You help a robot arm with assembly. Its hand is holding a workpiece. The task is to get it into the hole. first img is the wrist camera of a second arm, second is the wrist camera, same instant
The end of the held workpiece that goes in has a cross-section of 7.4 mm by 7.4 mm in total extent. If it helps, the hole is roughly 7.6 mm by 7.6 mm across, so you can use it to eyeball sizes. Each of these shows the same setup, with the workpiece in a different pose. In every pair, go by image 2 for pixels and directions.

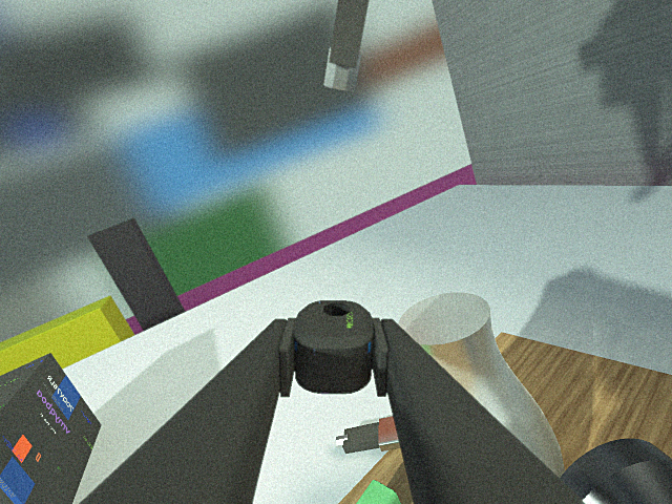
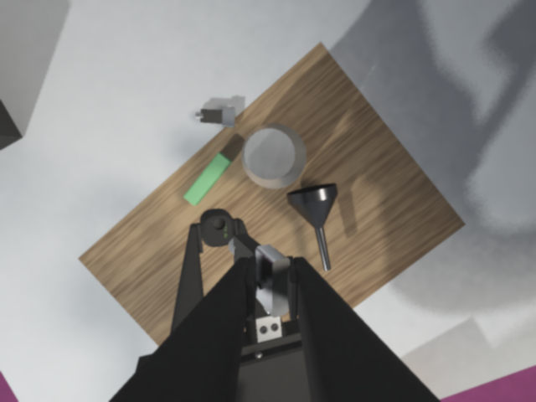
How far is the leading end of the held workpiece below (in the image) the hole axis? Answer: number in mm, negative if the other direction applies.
-3.4

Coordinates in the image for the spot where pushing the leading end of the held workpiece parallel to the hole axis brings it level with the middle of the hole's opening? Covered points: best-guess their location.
[219, 218]

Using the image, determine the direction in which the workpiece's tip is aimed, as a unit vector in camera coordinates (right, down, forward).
[-0.47, -0.22, 0.85]

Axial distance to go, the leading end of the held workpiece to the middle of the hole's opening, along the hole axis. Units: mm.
57.9 mm

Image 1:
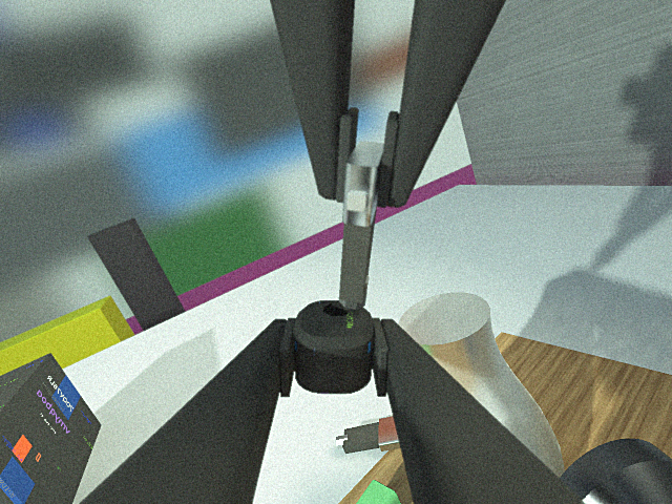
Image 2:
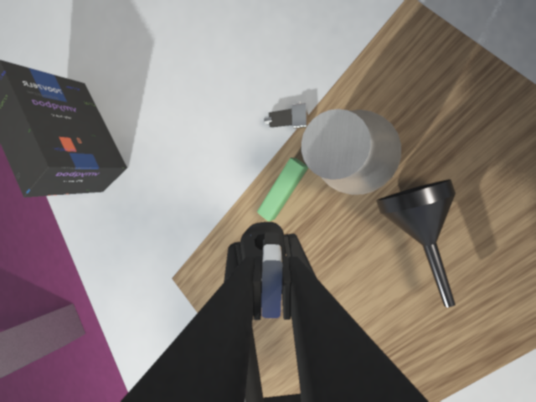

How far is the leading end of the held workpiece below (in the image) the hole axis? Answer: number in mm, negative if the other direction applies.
-0.4

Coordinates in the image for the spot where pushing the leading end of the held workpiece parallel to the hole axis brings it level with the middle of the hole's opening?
[271, 241]

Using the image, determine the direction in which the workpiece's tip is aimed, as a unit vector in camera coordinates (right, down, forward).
[-0.01, -0.23, 0.97]

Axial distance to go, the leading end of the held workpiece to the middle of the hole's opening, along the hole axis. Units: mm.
2.7 mm

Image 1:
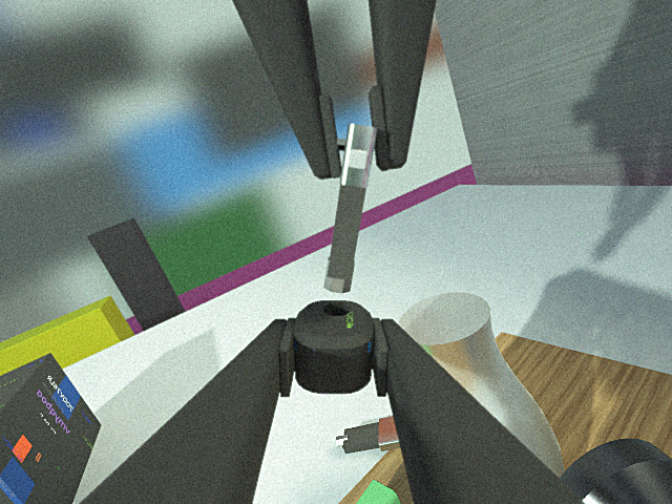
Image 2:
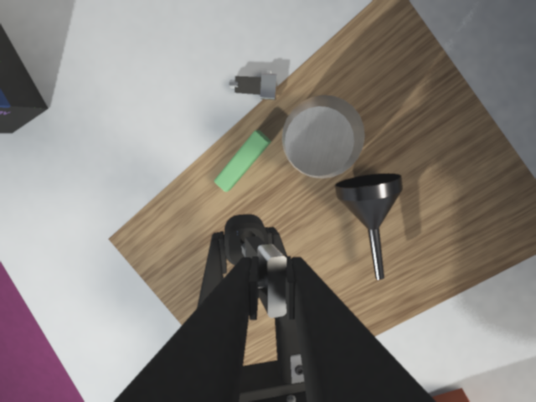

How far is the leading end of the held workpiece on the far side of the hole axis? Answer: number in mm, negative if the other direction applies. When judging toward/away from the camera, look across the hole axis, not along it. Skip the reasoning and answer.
1.4

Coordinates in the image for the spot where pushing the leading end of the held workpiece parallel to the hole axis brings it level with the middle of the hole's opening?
[248, 241]

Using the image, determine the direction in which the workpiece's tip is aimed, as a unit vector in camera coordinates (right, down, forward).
[-0.30, -0.16, 0.94]

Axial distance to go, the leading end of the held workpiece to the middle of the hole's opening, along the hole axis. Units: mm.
7.4 mm

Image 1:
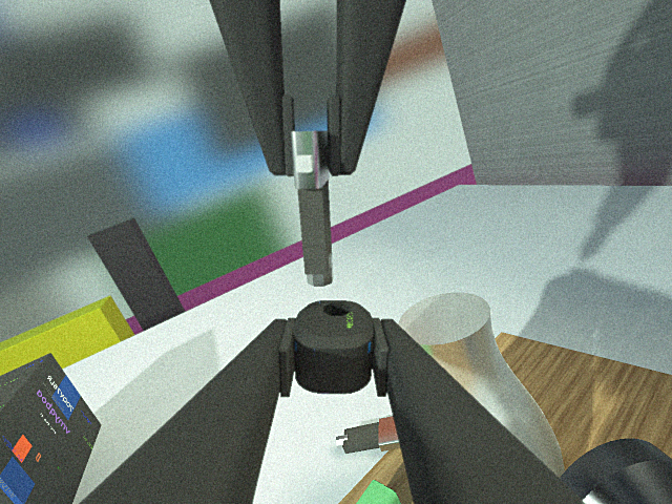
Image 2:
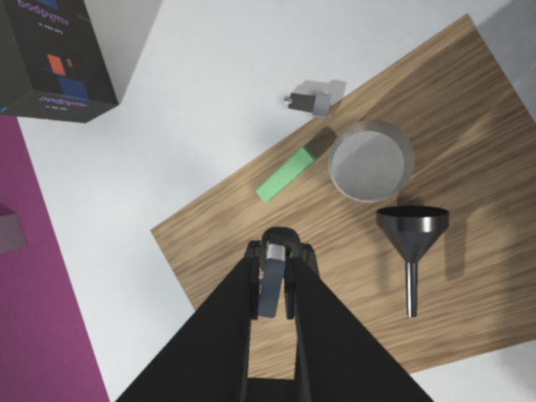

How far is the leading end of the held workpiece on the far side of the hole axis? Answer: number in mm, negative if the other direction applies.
-6.2

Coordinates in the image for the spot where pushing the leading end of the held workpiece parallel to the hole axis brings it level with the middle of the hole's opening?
[274, 240]

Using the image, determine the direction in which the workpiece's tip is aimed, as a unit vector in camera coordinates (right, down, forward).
[0.04, -0.19, 0.98]

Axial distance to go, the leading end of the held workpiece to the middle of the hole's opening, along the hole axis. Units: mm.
6.1 mm

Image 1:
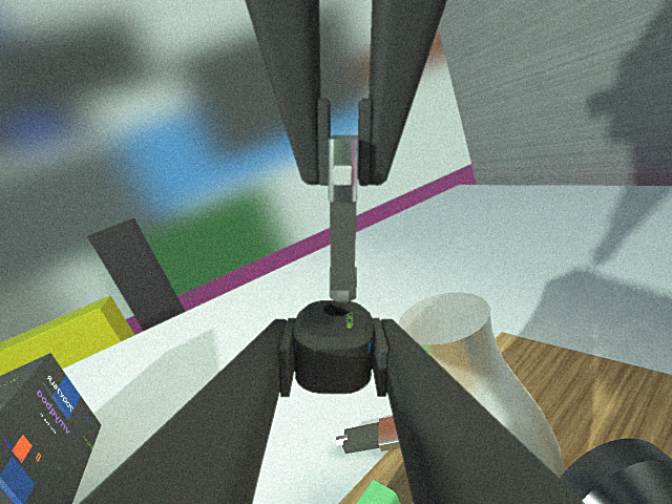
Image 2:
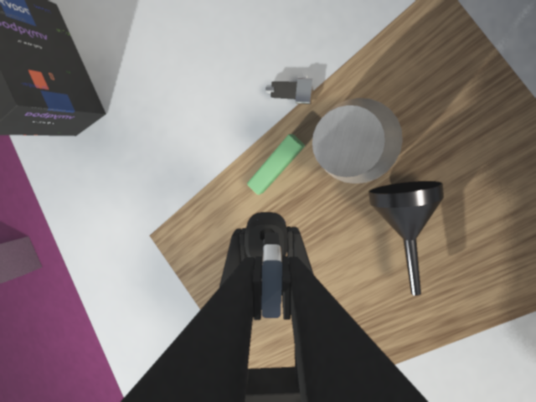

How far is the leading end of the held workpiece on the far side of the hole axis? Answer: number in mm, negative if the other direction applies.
1.7

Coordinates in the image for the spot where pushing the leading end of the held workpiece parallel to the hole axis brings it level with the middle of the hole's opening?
[271, 238]

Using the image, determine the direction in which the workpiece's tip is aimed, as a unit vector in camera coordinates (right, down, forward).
[-0.01, -0.23, 0.97]

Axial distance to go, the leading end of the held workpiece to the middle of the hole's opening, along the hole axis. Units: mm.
5.1 mm
